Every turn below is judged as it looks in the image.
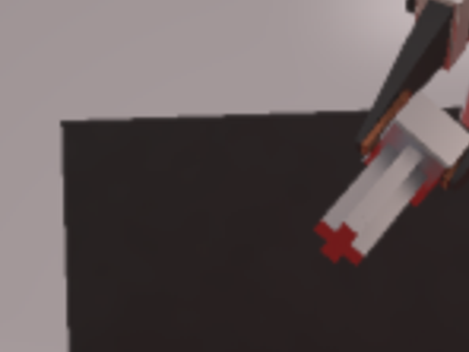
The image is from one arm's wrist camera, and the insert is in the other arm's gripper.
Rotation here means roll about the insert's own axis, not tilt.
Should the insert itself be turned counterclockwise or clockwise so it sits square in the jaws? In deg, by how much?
23° counterclockwise
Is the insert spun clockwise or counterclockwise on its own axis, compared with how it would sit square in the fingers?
Clockwise
